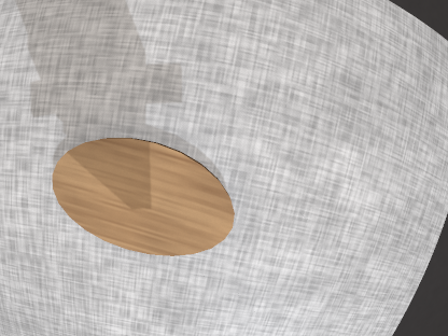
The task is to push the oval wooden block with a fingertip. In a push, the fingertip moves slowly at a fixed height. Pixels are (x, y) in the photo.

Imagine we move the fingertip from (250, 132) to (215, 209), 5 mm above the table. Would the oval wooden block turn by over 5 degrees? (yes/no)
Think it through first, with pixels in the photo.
In the photo, it goes mostly down.
The center of mass is at (141, 196).
The push's line passes right of the center of mass.
Pushing down, right of the center of mass, turns it clockwise.
Answer: yes
